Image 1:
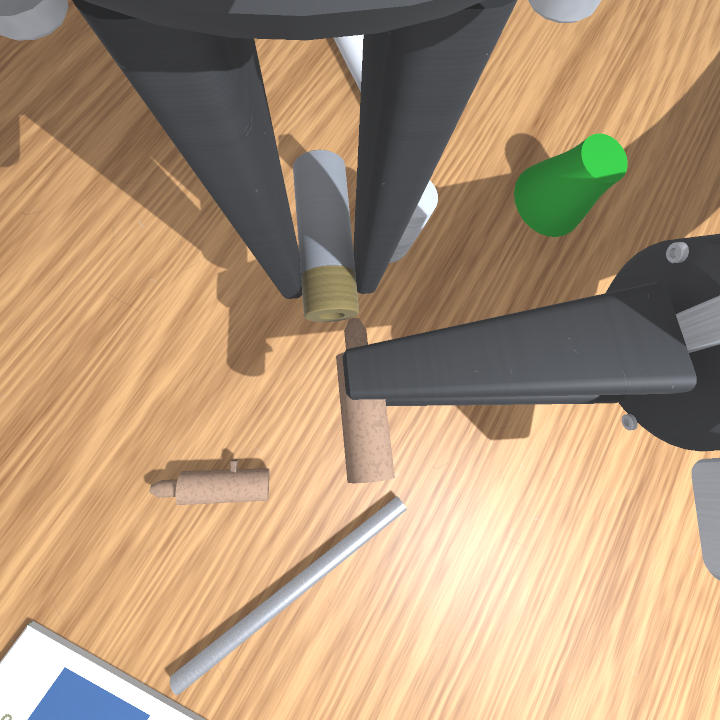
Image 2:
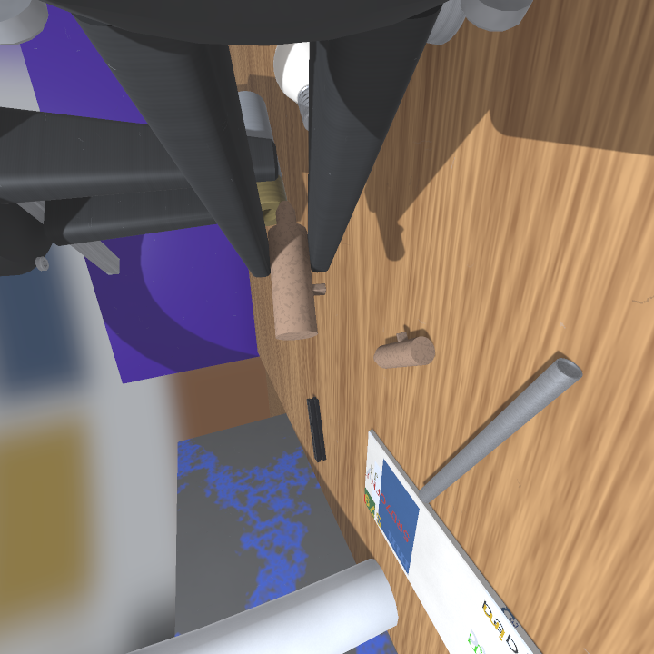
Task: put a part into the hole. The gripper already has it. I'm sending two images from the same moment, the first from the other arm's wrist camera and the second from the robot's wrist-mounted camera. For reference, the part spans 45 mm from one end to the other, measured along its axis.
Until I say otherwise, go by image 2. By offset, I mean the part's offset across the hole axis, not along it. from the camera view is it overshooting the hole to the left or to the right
to the right
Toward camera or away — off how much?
5.7 mm toward the camera.
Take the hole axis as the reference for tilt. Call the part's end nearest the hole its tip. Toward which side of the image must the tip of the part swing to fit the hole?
Left
